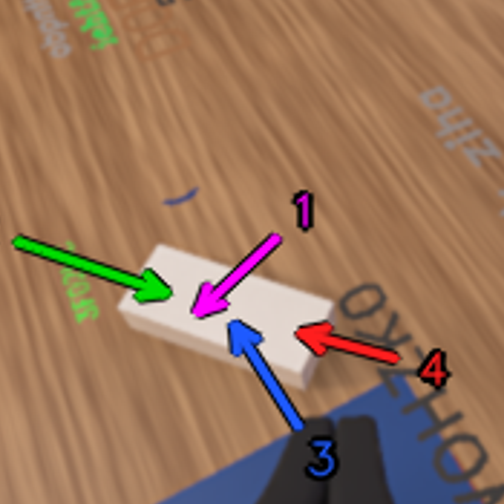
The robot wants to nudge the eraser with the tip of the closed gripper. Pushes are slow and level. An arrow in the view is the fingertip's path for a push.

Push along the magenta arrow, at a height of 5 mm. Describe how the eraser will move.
It slides, and turns counterclockwise by about 20° (seen from above).
